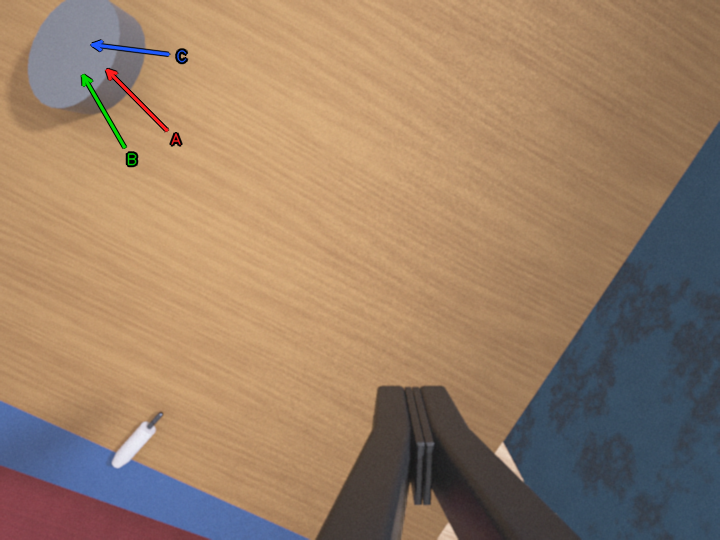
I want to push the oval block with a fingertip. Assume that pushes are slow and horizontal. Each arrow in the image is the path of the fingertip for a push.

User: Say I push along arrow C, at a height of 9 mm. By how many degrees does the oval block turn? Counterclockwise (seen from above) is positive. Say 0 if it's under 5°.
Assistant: 34

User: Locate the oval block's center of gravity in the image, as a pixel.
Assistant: (89, 58)
